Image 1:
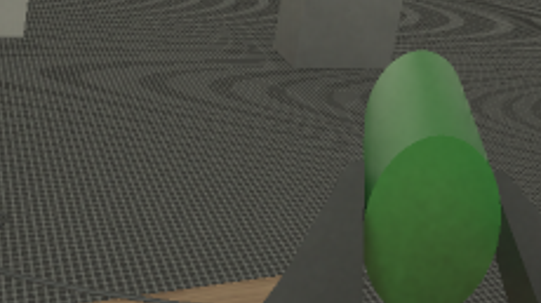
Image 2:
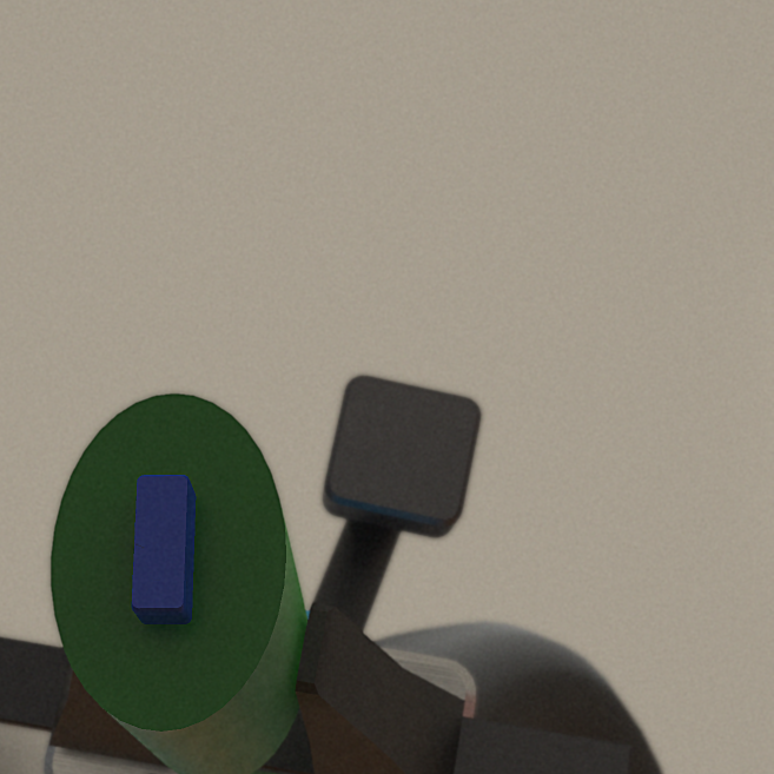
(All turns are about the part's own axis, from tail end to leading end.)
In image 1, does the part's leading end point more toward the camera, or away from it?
Away
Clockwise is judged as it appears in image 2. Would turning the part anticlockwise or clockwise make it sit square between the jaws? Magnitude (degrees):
Clockwise, 10°
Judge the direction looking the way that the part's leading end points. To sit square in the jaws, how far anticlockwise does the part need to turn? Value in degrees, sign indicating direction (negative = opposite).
10
